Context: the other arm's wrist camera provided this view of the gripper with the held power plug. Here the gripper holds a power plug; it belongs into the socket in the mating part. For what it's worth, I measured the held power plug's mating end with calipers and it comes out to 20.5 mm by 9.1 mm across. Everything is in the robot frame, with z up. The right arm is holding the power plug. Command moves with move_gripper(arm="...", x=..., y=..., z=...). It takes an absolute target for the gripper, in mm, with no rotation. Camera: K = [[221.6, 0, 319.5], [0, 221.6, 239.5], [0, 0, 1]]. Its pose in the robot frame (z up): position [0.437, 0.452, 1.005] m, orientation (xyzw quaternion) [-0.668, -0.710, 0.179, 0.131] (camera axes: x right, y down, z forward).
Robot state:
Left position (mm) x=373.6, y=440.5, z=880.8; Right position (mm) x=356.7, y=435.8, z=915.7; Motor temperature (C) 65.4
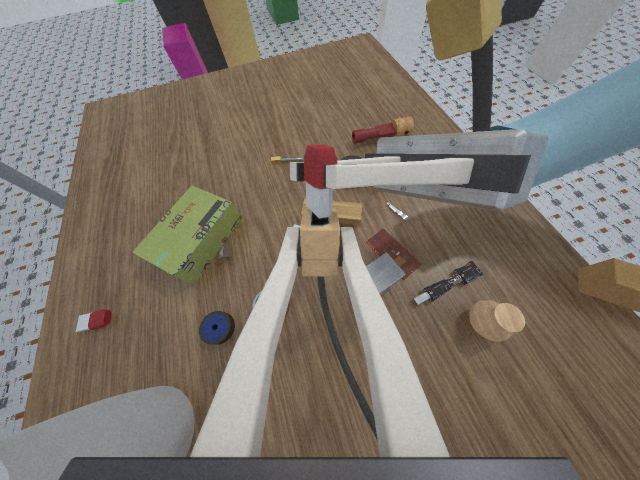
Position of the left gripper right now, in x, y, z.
x=373.6, y=440.5, z=880.8
